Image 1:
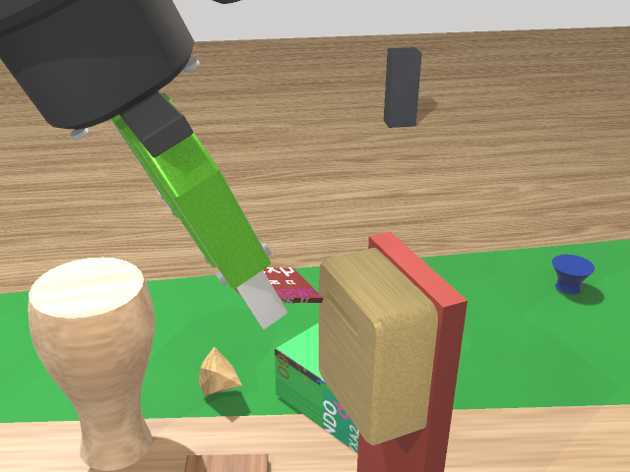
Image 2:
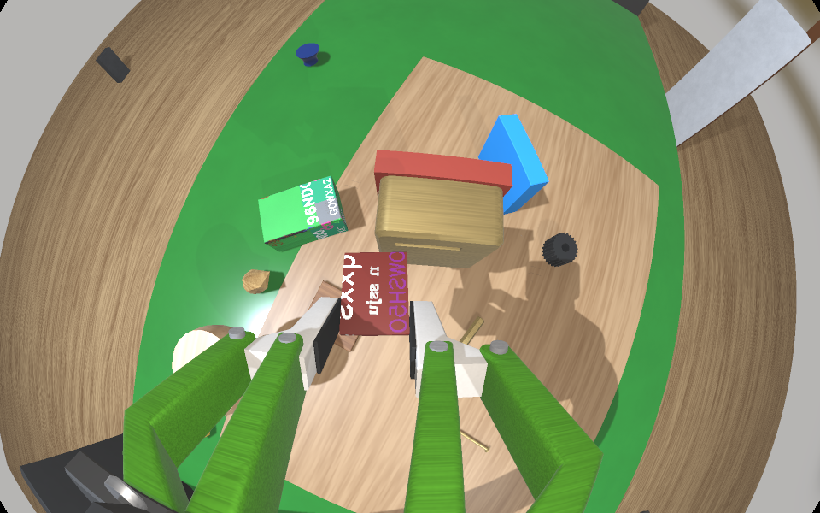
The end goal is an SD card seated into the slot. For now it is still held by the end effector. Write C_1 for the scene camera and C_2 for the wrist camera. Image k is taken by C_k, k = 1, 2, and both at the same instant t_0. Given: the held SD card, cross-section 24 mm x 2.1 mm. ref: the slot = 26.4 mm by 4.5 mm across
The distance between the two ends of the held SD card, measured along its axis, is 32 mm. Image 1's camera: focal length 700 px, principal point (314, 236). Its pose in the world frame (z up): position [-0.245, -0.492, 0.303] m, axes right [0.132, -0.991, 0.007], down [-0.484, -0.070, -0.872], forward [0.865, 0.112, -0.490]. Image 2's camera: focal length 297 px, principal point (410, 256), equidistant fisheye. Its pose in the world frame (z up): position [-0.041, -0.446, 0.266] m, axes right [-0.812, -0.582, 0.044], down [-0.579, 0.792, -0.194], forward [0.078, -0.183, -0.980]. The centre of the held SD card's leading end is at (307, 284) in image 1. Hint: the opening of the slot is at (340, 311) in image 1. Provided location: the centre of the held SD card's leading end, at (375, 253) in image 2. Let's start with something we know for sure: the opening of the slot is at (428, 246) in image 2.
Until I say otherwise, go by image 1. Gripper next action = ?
Swing the SD card's back end 11° toward the bottom of the picture and 15° to the far side, pivoting on its leading end. Shift the SD card 12.7 mm toward the bottom of the picture and 15.7 mm to the near side. Then guide it straight in.
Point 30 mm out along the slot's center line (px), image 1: (263, 331)
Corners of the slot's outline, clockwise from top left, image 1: (325, 287), (357, 326), (356, 336), (325, 297)
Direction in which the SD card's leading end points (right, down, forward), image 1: [0.83, 0.04, 0.56]
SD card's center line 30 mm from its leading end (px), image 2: (374, 329)
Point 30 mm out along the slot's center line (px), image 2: (423, 324)
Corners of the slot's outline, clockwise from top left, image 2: (394, 242), (462, 248), (460, 250), (394, 245)
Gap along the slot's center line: 4.3 mm
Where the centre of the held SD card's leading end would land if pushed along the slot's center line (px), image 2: (376, 242)
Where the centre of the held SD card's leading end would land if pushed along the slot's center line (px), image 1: (317, 282)
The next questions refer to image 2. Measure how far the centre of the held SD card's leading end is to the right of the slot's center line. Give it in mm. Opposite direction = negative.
-20.2
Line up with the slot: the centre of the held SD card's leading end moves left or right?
Right
